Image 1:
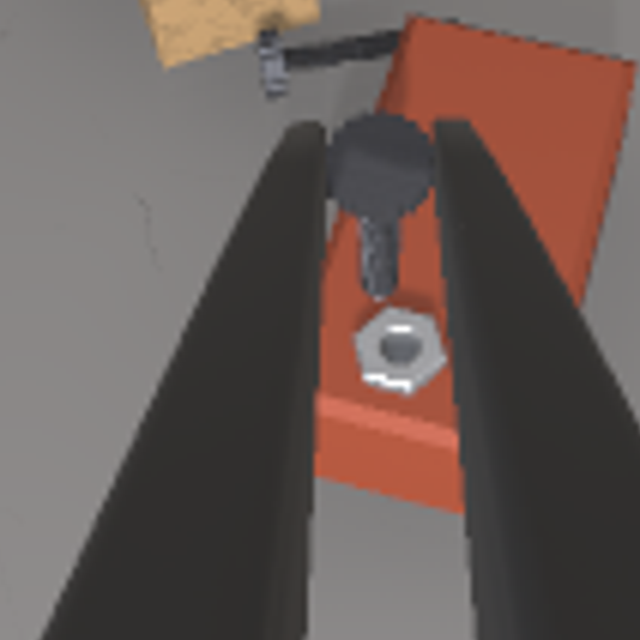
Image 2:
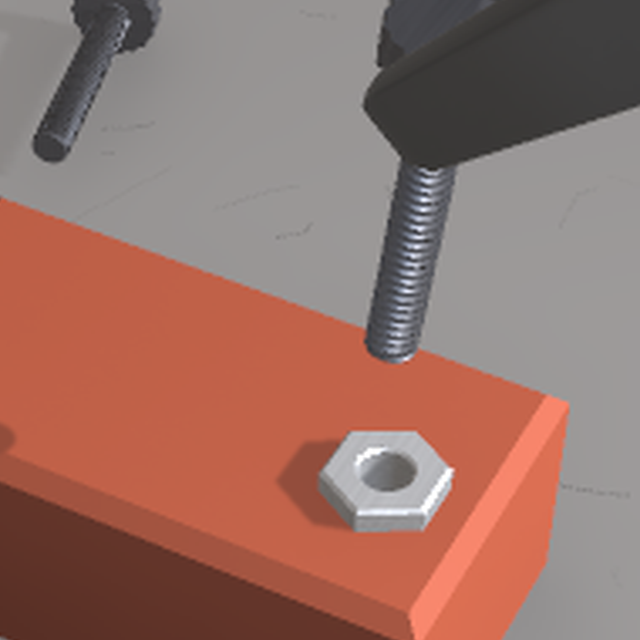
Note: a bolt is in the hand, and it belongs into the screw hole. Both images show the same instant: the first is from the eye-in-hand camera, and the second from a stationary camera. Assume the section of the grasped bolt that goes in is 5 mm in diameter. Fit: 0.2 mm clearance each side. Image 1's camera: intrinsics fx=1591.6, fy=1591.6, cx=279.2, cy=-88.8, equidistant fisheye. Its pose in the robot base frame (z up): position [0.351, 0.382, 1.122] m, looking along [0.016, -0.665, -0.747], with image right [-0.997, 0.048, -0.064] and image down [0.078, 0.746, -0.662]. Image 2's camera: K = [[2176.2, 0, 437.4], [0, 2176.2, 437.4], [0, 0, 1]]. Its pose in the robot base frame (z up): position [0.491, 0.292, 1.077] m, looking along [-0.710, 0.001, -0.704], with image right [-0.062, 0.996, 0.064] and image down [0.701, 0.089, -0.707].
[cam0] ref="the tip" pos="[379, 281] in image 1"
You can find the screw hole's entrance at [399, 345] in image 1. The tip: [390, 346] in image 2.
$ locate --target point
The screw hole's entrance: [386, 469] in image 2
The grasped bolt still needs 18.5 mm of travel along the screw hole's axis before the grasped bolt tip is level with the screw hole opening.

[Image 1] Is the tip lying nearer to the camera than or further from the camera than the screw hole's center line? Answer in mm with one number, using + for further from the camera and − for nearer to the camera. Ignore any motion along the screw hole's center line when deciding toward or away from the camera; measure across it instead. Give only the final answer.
0.1
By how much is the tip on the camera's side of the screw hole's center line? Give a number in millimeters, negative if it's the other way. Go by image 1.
-0.1
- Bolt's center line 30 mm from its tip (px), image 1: [379, 178]
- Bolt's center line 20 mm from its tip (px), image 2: [427, 173]
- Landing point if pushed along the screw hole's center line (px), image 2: [381, 487]
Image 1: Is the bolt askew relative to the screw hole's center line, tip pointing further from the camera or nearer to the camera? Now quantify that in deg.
Further, 6°
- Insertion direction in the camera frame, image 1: [0.06, 0.66, 0.75]
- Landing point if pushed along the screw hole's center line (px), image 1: [380, 345]
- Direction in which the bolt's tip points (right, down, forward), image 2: [-0.17, 0.70, 0.70]
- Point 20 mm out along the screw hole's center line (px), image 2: [396, 315]
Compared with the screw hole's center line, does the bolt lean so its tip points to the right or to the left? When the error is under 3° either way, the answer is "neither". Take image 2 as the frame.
Left
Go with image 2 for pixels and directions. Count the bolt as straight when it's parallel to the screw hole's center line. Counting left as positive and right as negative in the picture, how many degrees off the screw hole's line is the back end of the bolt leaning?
-6°
